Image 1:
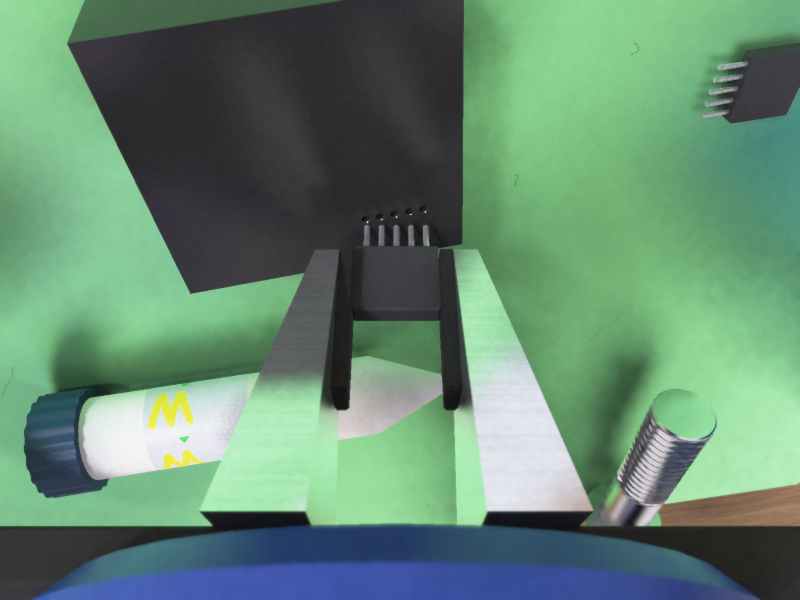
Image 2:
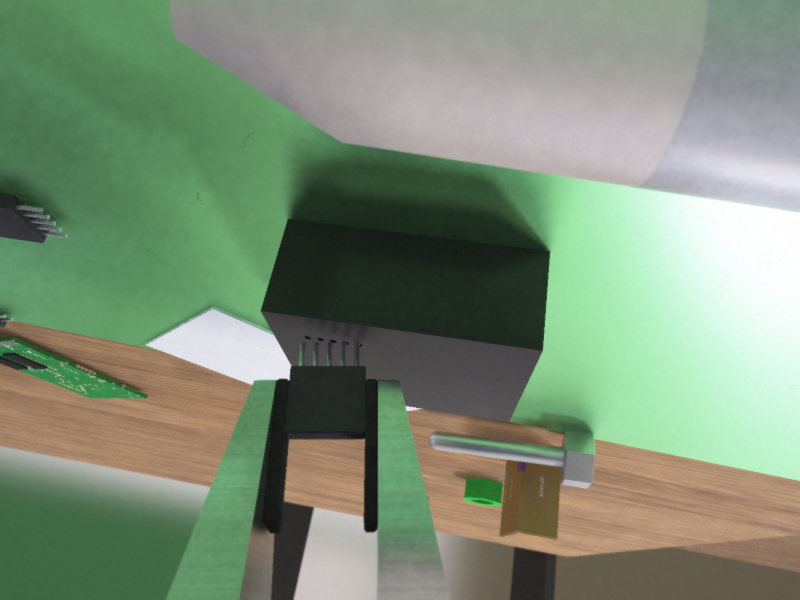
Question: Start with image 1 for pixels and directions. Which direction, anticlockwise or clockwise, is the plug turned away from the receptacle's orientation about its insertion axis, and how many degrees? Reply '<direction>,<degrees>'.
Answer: clockwise,4
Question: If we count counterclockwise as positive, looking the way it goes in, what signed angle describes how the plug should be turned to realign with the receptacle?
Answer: 4°
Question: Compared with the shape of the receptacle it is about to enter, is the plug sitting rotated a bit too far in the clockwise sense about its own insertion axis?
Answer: Yes
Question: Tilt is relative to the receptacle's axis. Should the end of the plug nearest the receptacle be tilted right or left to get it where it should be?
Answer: left
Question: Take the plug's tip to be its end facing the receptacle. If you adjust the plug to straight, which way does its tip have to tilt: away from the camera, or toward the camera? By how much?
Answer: Away from the camera, 6 degrees
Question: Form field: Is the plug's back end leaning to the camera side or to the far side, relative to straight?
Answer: The back end leans 6° to the far side.
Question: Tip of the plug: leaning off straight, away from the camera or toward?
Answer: Toward
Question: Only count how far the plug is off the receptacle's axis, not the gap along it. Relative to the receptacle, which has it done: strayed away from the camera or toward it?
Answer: away
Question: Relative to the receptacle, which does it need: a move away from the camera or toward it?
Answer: toward
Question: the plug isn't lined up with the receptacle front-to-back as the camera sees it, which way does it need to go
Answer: forward, toward the camera
